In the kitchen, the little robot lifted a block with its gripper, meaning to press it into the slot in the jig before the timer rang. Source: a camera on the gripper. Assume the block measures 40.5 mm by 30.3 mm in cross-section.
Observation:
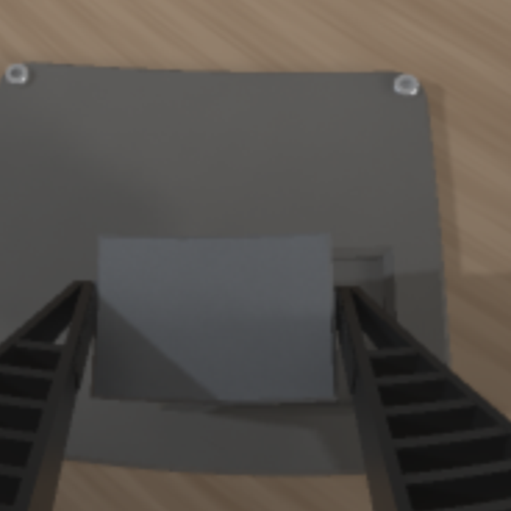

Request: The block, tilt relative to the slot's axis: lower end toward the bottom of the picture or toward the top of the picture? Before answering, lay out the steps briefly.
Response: Lower end at (226, 329)
20 mm back along its center line: (212, 318)
If it were straight, that would be at (220, 307)
The difference has a component of 10.7 px toward the bottom of the picture
At about 5.48 px/mm, that's 10.7 / 5.48 = 2.0 mm
Its back end leans asin(2.0 / 20) = 6° that way, so its lower end points toward the top of the picture
Answer: Up
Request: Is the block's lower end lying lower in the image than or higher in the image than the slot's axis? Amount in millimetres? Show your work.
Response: Lower end at (226, 329), slot at (280, 329)
Gap along the axis ≈ 15.8 mm
Pushed straight in, it lands at (229, 343)
Its miss has a component of 12.5 px toward the bottom of the picture
Scale that way ≈ 4.41 px/mm
Offset = 12.5 / 4.41 = 2.8 mm
Answer: 2.8 mm lower
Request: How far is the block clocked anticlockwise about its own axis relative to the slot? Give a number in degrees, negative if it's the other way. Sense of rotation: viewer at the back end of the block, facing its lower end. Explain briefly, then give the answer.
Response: Across its lower end, its midline runs from (225, 259) to (226, 400)
Matched to the slot, that would run from (228, 259) to (223, 400)
So it's rolled about 2° anticlockwise
Answer: +2
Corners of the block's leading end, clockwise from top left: (127, 259), (326, 255), (332, 397), (122, 397)
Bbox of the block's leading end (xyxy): [122, 255, 332, 397]
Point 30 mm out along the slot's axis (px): (283, 299)
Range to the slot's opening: 17.7 cm
